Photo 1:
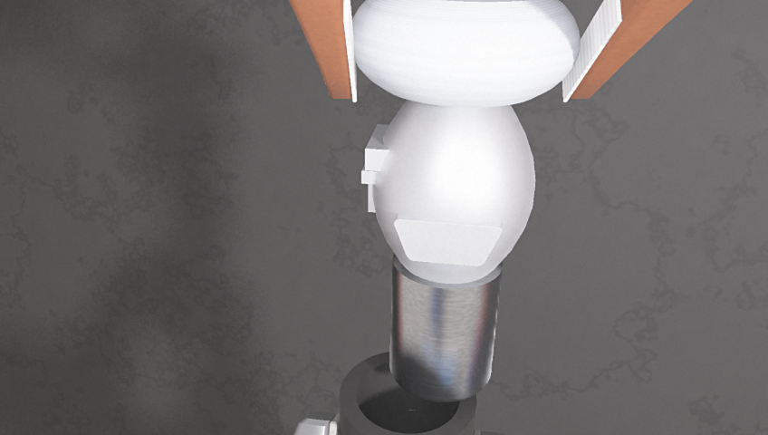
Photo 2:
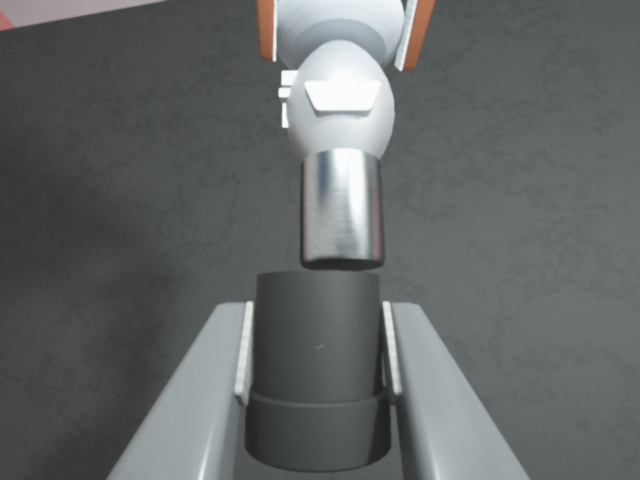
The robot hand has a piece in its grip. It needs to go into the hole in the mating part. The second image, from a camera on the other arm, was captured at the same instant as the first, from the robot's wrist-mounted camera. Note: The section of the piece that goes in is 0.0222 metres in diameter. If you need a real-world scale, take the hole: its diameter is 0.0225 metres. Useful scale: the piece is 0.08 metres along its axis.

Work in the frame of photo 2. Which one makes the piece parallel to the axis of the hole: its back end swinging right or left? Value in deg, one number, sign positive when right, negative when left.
0
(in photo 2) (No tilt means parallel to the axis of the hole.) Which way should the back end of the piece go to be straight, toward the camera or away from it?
Toward the camera, by 3°.
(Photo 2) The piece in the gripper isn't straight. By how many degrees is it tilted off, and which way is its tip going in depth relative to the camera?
3°, tip toward the camera
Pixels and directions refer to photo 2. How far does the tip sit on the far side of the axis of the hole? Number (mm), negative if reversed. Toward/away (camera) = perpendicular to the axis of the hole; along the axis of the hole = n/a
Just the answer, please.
6
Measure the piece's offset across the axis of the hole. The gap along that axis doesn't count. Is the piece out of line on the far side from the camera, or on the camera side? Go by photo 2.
On the far side from the camera, 6 mm.
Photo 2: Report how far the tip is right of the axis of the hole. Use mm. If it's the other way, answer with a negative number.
6
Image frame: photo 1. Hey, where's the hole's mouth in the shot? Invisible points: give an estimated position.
(407, 394)
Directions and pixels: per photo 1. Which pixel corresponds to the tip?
(439, 369)
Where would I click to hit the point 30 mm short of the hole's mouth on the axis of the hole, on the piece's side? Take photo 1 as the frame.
(413, 278)
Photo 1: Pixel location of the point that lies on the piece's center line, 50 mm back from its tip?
(454, 155)
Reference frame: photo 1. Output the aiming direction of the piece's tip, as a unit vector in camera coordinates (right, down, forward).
[-0.02, 0.90, 0.43]
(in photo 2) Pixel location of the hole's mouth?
(318, 276)
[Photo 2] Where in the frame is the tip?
(342, 265)
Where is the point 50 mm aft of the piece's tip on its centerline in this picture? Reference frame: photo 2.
(338, 96)
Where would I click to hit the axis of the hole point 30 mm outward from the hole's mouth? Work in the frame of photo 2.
(318, 160)
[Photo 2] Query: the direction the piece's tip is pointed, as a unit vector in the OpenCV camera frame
[0.01, 0.97, -0.24]
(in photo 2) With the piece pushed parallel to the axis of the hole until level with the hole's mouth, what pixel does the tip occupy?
(342, 278)
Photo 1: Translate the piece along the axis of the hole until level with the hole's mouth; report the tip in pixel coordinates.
(439, 381)
